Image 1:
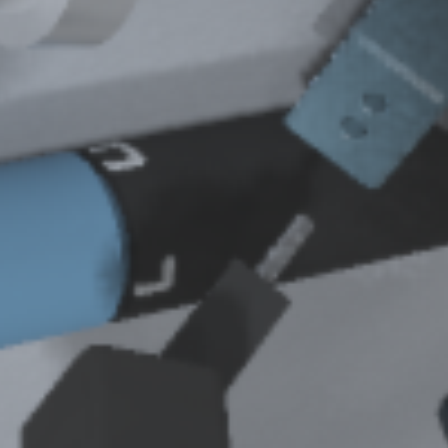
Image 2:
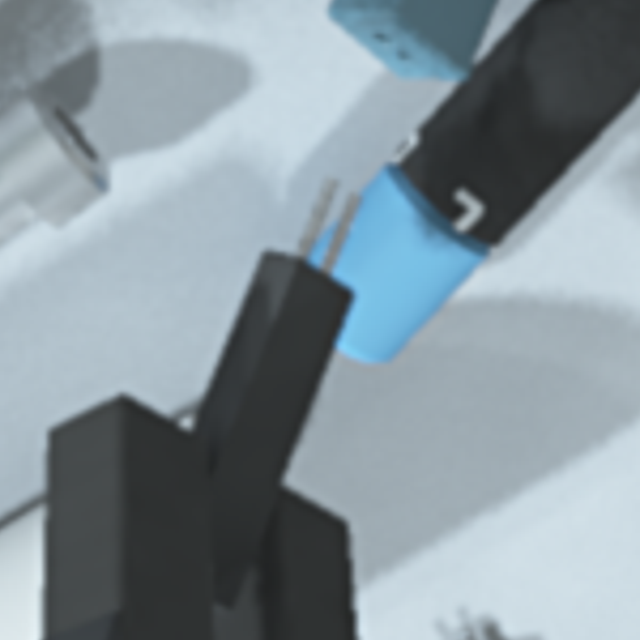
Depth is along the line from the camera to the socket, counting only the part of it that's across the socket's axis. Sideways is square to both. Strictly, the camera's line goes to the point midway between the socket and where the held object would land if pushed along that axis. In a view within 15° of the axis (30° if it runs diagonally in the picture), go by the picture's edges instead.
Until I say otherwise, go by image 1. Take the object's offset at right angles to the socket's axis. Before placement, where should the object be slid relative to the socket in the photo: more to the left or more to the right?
It should be slid more to the left.

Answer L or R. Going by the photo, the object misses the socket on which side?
R

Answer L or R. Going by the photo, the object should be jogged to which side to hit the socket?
L
